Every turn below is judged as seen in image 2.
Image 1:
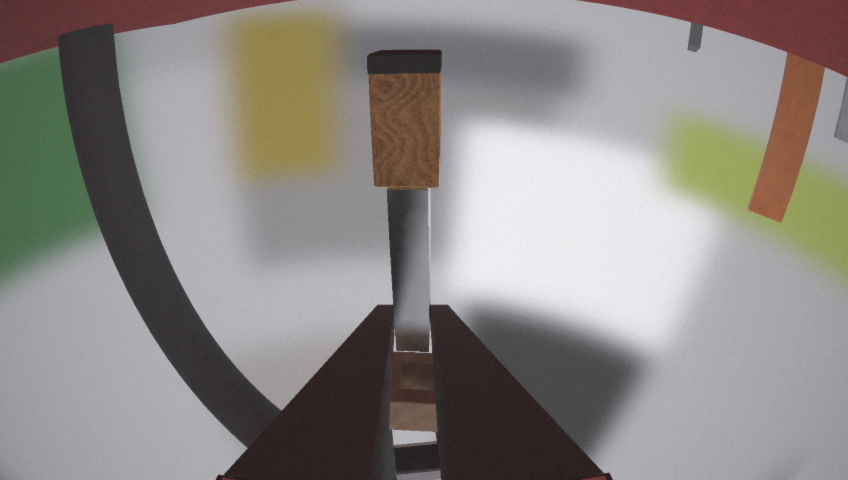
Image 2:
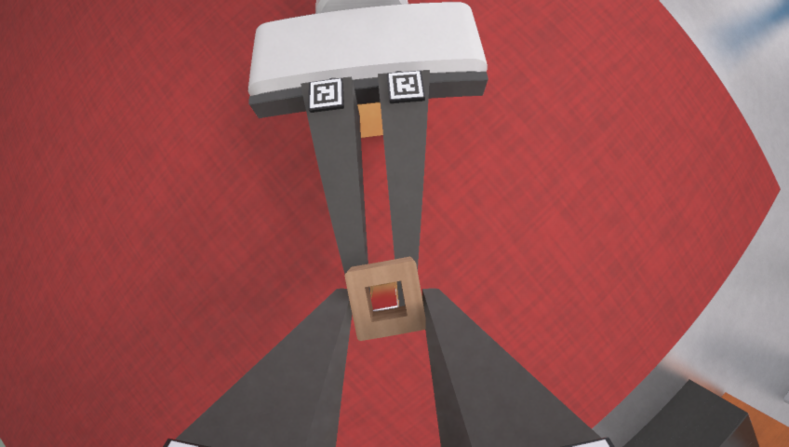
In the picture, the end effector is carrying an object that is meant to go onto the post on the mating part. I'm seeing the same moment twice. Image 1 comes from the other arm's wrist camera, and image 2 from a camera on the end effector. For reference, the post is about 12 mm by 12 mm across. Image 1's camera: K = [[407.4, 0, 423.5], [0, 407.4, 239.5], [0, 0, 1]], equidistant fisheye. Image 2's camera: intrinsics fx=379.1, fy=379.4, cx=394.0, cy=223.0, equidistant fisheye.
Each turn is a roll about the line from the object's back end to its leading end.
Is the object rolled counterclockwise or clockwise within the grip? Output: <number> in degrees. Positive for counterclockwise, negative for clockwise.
10
